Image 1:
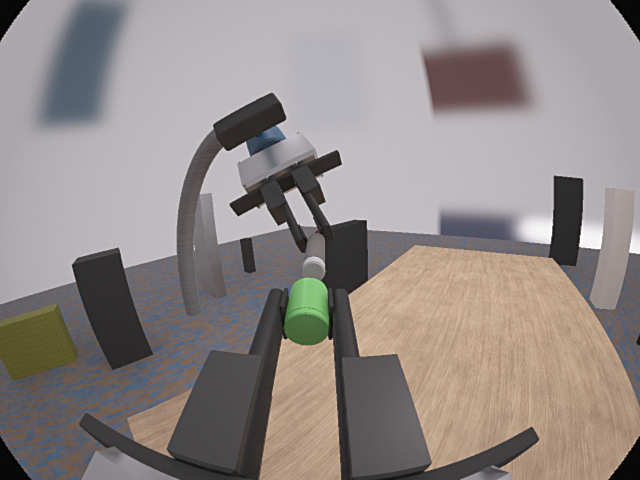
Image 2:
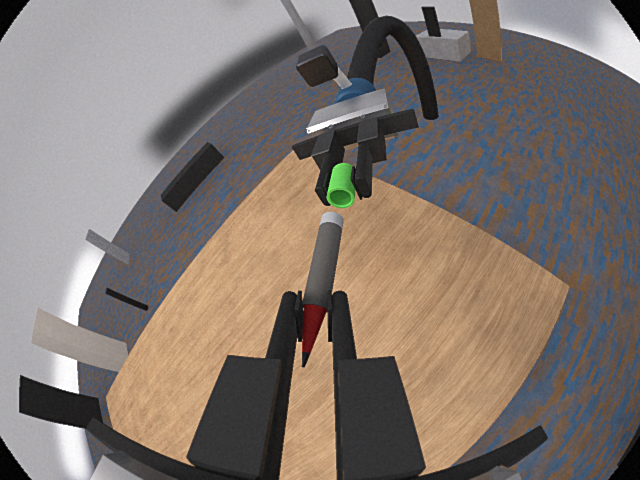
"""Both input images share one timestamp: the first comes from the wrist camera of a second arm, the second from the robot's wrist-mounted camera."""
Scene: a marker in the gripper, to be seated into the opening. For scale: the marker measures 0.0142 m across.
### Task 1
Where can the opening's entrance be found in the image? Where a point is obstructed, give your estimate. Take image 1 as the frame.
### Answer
[309, 293]
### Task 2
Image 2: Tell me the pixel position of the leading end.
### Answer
[332, 218]
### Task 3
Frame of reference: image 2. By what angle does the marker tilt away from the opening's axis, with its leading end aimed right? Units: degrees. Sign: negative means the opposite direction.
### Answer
0
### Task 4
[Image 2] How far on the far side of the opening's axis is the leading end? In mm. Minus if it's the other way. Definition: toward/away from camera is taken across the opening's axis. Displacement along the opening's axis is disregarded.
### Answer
-1
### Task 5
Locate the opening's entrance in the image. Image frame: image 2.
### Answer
[340, 198]
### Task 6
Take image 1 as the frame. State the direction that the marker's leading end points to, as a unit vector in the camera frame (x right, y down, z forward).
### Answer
[-0.02, 0.31, -0.95]
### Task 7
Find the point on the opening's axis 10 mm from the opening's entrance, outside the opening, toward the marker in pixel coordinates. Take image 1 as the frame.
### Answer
[309, 284]
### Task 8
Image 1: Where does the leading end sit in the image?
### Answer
[313, 272]
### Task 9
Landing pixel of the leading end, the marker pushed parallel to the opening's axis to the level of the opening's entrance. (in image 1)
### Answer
[312, 289]
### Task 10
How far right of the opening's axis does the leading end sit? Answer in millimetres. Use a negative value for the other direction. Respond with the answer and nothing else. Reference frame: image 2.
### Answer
-3
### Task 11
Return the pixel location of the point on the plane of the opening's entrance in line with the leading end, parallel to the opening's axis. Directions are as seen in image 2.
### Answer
[336, 196]
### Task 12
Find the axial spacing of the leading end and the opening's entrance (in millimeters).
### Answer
20 mm
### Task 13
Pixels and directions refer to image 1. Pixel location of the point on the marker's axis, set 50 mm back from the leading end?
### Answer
[316, 244]
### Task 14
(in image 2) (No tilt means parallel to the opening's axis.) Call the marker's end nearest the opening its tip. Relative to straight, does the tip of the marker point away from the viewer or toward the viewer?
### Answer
toward
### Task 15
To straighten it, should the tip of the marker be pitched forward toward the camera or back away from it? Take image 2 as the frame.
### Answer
The tip should be pitched back away from the camera.
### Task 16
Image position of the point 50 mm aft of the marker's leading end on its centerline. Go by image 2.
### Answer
[318, 291]
